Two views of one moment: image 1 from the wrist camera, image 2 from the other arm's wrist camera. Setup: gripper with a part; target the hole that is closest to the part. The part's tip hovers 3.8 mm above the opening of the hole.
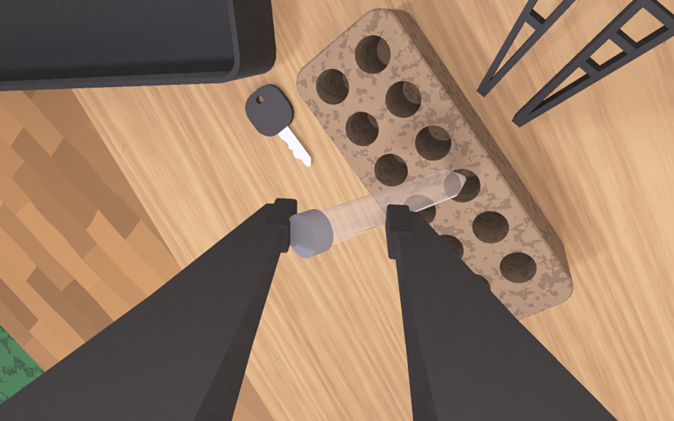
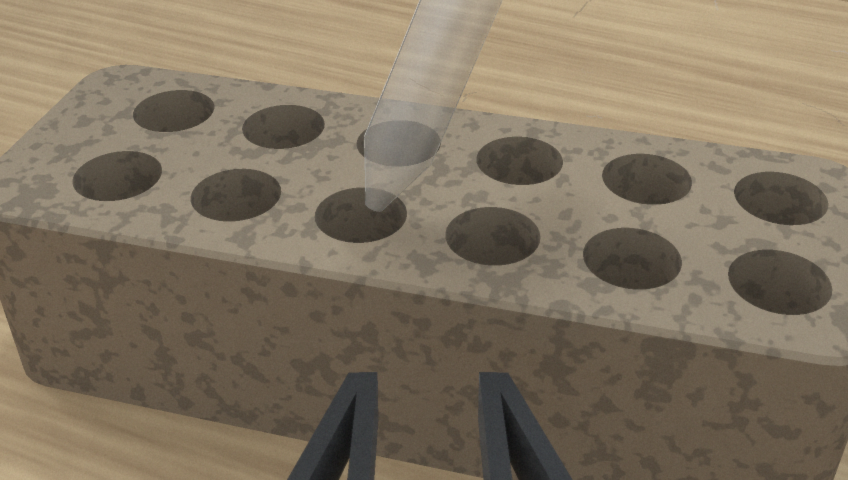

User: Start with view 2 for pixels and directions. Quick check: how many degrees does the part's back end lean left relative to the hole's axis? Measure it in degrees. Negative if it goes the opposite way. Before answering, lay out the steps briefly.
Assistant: Tip at (373, 207)
20 mm back along its center line: (426, 81)
If it were straight, that would be at (368, 86)
The difference has a component of 60.0 px right
At about 7.37 px/mm, that's 60.0 / 7.37 = 8.1 mm
Its back end leans asin(8.1 / 20) = 24° that way, so its tip points left
Final answer: -24
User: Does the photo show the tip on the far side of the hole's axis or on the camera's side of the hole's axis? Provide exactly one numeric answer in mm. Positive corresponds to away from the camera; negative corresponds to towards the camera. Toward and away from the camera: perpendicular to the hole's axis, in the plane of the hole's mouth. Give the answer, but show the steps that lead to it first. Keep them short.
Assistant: View 2: tip at (373, 207), hole at (360, 214)
View 1: tip at (463, 178), hole at (461, 185)
Let g be the gap along the axis, d the offset away from view 2's camera, and s the offset to the right in view 2
s ≈ 1.9 mm
In view 2 it looks 0.9 mm out along the axis: 0.8 g + 0.6 d = 0.9
In view 1 it looks -2.7 mm out along the axis: 0.32 g + 0.86 d - 0.39 s = -2.7
Solving: g = 3.9 mm, d = -3.7 mm
Final answer: -3.7
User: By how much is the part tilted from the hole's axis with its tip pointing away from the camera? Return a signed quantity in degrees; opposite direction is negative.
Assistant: -15
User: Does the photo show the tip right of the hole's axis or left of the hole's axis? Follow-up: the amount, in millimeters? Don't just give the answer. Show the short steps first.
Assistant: Tip at (373, 207), hole at (360, 214)
Gap along the axis ≈ 3.8 mm
Pushed straight in, it lands at (374, 228)
Its miss has a component of 13.1 px right
Scale that way ≈ 6.75 px/mm
Offset = 13.1 / 6.75 = 1.9 mm
Final answer: 1.9 mm right
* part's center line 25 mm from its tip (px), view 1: (422, 193)
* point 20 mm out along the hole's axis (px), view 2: (354, 98)
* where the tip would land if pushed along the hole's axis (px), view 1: (463, 175)
